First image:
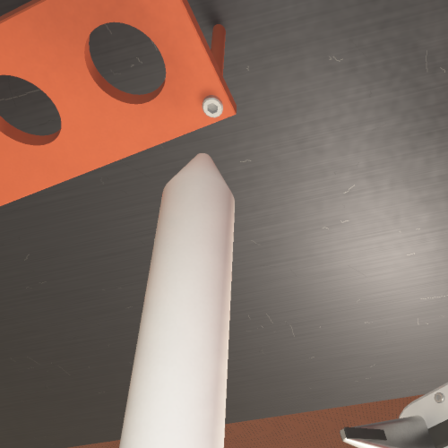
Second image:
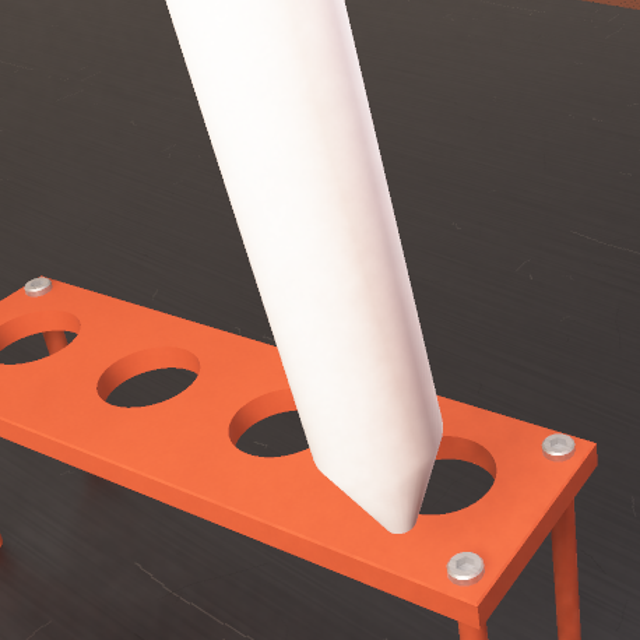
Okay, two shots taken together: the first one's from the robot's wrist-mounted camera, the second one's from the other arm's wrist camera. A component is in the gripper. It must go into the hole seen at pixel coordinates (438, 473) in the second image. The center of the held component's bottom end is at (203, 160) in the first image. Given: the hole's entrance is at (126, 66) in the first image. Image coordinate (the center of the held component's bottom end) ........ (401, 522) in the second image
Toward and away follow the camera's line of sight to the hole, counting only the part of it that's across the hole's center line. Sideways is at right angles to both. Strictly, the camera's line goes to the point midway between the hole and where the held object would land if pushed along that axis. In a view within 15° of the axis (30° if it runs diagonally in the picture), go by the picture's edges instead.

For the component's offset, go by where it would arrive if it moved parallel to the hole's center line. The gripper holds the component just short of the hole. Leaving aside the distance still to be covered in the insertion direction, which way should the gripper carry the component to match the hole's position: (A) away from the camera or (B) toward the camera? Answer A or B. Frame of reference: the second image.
A

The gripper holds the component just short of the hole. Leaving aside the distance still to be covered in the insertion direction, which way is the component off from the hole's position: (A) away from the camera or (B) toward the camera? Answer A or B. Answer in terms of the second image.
B

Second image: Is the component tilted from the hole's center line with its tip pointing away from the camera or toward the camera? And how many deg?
away, 1°

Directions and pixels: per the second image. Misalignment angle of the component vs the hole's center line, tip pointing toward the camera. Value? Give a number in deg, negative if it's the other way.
-1

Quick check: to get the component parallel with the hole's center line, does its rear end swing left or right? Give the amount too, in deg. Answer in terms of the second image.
right, 5°

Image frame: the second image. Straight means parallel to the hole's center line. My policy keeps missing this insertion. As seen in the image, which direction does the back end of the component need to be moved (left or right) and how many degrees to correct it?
Right, 5 degrees

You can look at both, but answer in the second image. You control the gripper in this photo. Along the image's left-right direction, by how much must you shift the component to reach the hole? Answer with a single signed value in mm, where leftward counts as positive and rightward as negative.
-7.6 mm

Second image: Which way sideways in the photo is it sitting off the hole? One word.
left
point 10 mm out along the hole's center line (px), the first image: (120, 82)
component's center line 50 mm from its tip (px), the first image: (189, 290)
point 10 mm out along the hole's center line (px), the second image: (433, 433)
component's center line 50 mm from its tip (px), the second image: (330, 267)
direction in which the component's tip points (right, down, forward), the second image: [0.14, 0.83, 0.54]
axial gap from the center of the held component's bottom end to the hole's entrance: 15.5 mm
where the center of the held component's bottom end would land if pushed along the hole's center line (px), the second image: (411, 589)
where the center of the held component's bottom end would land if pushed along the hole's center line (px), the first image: (206, 132)
